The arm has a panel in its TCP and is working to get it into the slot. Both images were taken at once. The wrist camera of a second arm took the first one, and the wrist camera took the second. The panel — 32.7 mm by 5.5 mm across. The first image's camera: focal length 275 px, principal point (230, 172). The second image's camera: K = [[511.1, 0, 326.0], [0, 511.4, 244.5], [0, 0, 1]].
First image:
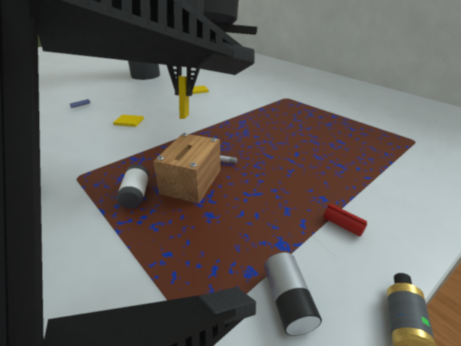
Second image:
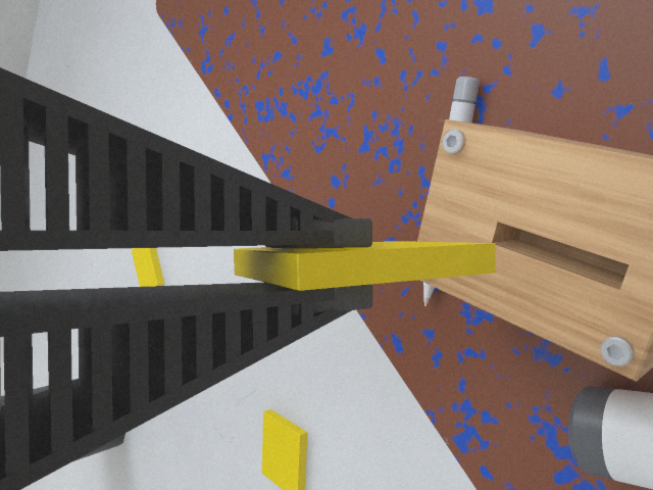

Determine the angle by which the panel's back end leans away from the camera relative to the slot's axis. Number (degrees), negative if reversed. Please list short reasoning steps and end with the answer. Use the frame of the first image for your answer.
If it were straight, the panel would be seen about 67° from end-on
It's seen about 82° from end-on
Its back end leans 82 - 67 = 15° away from the camera, so its leading end points towards the camera
Answer: +15
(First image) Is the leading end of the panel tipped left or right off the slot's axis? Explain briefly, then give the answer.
Leading end at (184, 116)
30 mm back along its center line: (184, 86)
If it were straight, that would be at (181, 88)
The difference has a component of 2.8 px right
At about 1.02 px/mm, that's 2.8 / 1.02 = 2.7 mm
Its back end leans asin(2.7 / 30) = 5° that way, so its leading end points left
Answer: Left
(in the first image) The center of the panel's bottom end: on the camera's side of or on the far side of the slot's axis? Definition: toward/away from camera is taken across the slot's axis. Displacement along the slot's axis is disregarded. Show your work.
The first image: leading end at (184, 116), slot at (183, 152)
The second image: leading end at (438, 254), slot at (553, 253)
Let g be the gap along the axis, d the offset away from the first image's camera, and s the offset to the right in the first image
s ≈ 4.6 mm
In the first image it looks 36.3 mm out along the axis: 0.86 g + 0.51 d = 36.3
In the second image it looks 21.8 mm out along the axis: 0.4 g + 0.92 d - 0.05 s = 21.8
Solving: g = 37.7 mm, d = 7.5 mm
Answer: Far side
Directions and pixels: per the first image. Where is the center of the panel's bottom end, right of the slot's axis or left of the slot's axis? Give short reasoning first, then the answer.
Leading end at (184, 116), slot at (183, 152)
Gap along the axis ≈ 37.7 mm
Pushed straight in, it lands at (187, 148)
Its miss has a component of 4.2 px right
Scale that way ≈ 0.92 px/mm
Offset = 4.2 / 0.92 = 4.6 mm
Answer: Right
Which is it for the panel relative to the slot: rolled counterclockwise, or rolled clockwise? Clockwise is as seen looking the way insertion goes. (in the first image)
Counterclockwise
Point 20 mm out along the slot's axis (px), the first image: (182, 135)
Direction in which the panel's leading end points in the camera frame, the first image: [-0.04, 0.95, 0.32]
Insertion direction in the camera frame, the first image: [0.00, 0.82, 0.58]
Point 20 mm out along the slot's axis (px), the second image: (516, 261)
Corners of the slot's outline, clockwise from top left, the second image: (497, 221), (629, 264), (619, 290), (491, 243)
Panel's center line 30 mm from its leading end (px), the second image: (310, 263)
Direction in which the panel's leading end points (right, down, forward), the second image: [0.89, -0.04, 0.45]
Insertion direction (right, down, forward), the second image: [0.72, -0.09, 0.68]
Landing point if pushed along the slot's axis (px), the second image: (520, 240)
